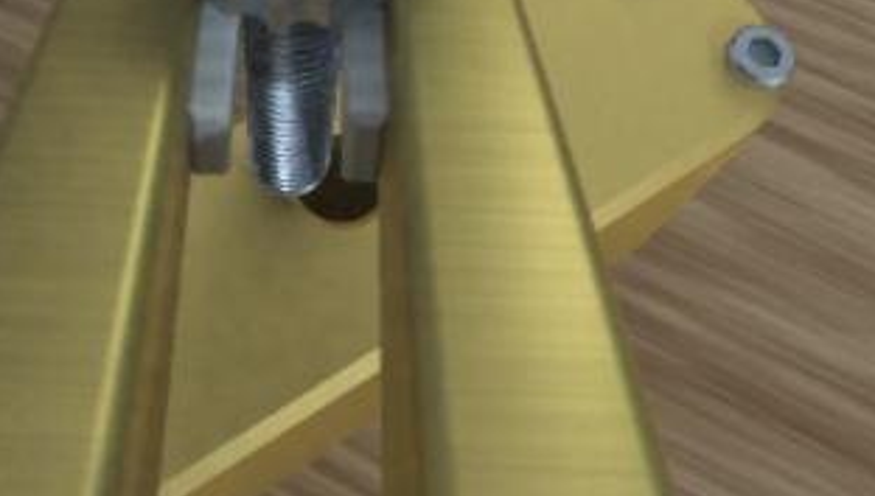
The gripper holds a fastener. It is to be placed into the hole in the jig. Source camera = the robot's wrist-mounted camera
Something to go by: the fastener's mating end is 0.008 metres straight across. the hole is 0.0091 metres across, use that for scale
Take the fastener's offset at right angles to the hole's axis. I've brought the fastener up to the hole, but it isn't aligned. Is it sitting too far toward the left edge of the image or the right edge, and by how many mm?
The left edge, 5 mm
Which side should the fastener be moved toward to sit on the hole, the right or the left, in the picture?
right
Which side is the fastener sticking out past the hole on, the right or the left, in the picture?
left
